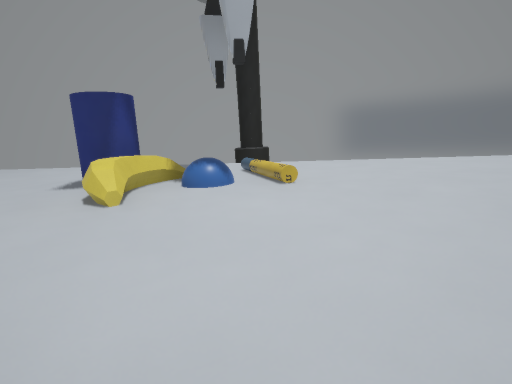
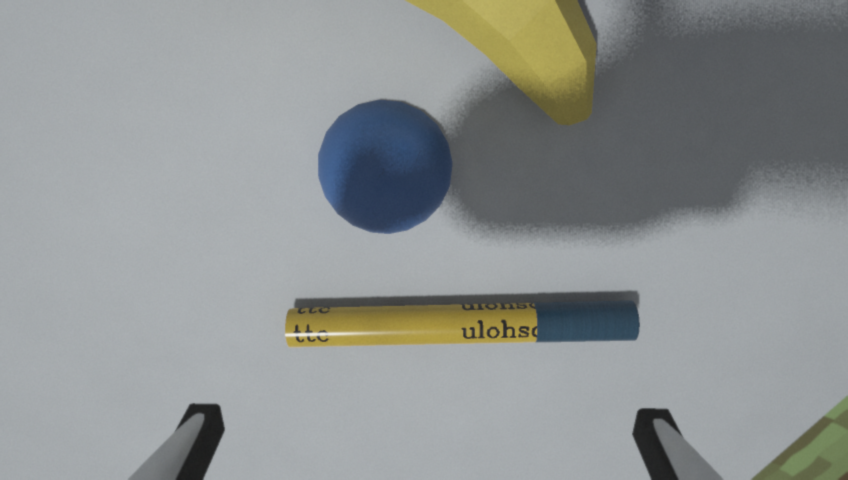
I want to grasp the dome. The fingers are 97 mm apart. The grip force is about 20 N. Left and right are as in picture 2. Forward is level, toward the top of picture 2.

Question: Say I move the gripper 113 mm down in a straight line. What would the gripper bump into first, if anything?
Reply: The table
